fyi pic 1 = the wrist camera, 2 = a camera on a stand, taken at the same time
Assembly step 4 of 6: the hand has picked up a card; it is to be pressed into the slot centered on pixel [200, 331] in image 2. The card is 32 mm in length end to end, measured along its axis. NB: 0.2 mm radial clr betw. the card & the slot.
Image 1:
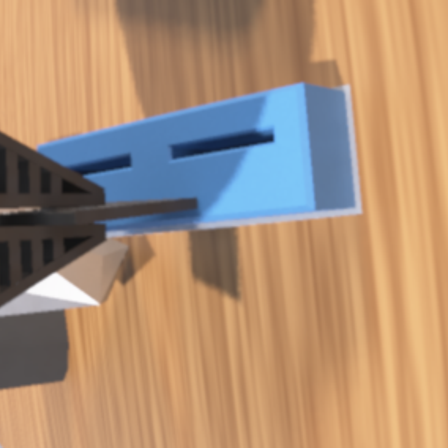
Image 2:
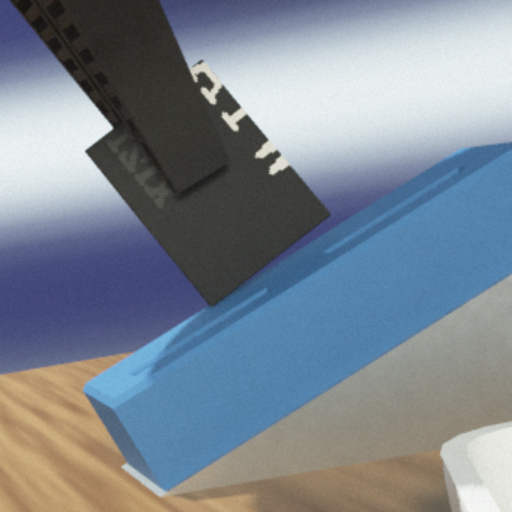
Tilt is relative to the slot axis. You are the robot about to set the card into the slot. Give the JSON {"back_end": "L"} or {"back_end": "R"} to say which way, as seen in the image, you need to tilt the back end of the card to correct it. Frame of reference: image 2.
{"back_end": "R"}

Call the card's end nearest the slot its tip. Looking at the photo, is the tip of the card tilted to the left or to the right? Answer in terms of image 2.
To the right.

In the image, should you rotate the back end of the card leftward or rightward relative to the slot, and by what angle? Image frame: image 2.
Rightward, 7°

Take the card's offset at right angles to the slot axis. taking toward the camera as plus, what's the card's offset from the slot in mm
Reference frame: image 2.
-13 mm

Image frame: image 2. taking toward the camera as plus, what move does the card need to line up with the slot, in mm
+13 mm

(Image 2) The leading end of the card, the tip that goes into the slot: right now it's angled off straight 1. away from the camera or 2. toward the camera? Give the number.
2

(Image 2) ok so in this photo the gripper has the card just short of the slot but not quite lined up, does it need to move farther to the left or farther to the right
farther to the left

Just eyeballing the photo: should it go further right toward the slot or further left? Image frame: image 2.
It should go further left.

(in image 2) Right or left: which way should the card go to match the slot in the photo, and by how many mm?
Left, 15 mm
